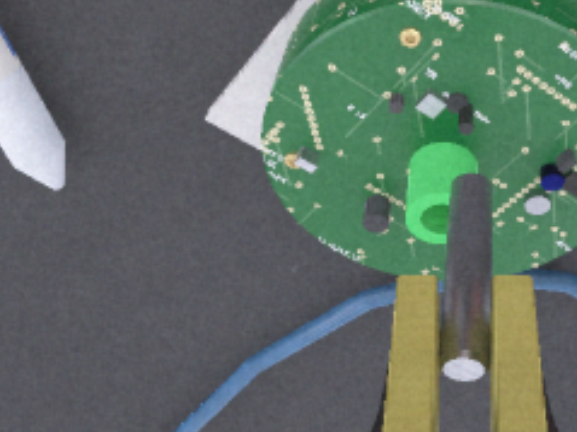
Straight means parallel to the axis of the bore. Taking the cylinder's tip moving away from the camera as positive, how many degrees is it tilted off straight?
-2°

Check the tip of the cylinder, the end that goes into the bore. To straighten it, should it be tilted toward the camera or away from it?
Away from it

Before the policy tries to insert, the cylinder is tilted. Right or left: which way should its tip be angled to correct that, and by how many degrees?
Left, 2 degrees

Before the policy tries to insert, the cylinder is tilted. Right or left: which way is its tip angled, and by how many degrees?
Right, 2 degrees

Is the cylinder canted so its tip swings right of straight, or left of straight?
Right

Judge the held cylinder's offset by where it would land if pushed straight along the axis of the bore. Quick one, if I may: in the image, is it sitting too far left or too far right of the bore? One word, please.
right

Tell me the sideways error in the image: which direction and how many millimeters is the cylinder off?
Right, 6.0 mm

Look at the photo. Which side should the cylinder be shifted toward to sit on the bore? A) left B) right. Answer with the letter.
A

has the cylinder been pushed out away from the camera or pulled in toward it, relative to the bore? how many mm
pulled in toward the camera, 22.0 mm

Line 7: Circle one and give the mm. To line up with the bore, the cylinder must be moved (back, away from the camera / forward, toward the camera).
Back, away from the camera, 22.0 mm
